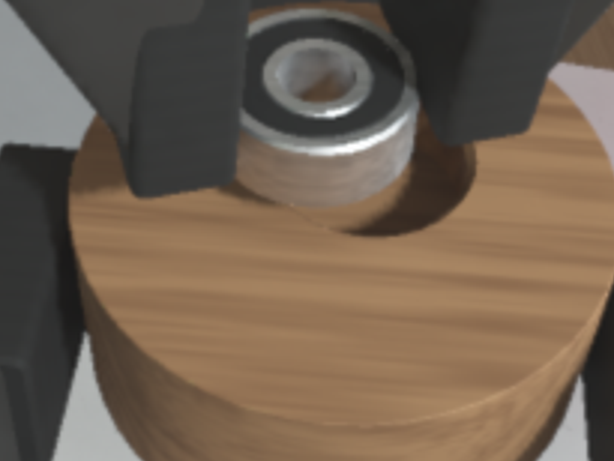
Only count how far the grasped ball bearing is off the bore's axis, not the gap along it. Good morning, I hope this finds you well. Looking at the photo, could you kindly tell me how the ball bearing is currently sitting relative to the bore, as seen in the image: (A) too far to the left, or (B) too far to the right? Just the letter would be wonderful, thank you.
A
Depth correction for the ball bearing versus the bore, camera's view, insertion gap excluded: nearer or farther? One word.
farther
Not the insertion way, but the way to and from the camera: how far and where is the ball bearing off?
1.7 mm too close to the camera
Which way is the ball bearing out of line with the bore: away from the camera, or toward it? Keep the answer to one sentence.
It is out of line toward the camera.
